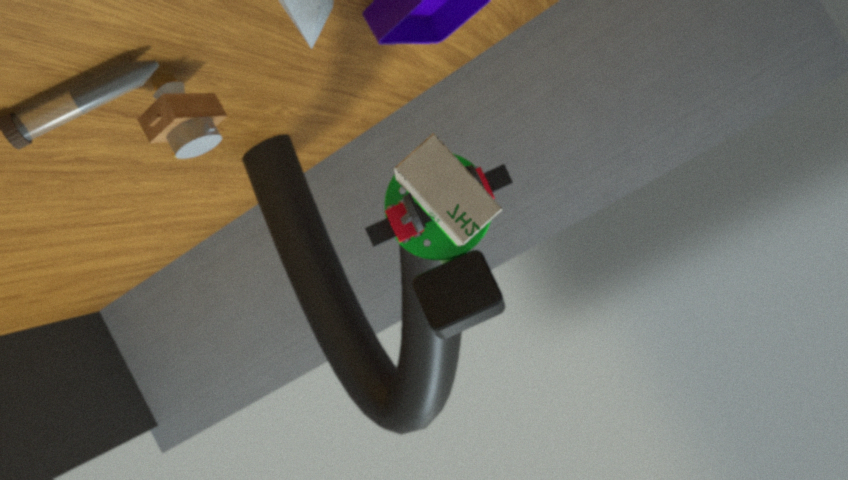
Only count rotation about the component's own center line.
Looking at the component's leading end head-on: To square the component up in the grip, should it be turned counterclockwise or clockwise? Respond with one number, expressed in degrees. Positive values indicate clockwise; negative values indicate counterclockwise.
+17
